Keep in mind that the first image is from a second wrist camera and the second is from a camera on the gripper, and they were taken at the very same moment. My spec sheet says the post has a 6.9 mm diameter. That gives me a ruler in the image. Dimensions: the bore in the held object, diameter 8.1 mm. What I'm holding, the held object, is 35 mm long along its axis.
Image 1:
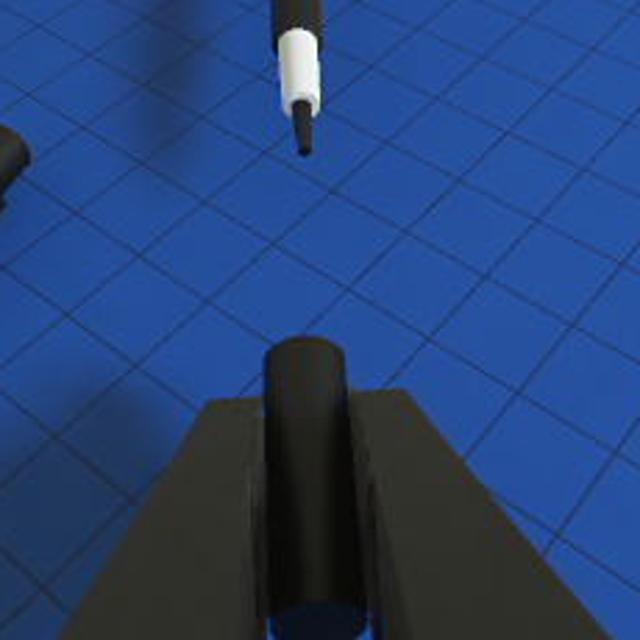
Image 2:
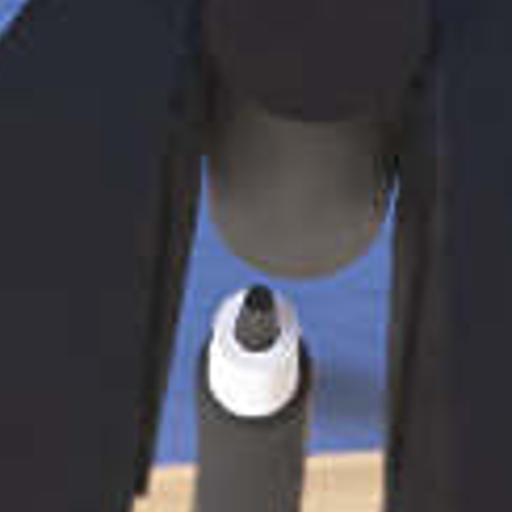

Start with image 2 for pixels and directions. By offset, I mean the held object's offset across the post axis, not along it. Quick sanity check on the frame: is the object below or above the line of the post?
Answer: Below
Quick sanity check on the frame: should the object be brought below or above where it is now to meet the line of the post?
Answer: Above
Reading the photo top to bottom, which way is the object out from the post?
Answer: Toward the bottom
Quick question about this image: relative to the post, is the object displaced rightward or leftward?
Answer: It's displaced rightward.
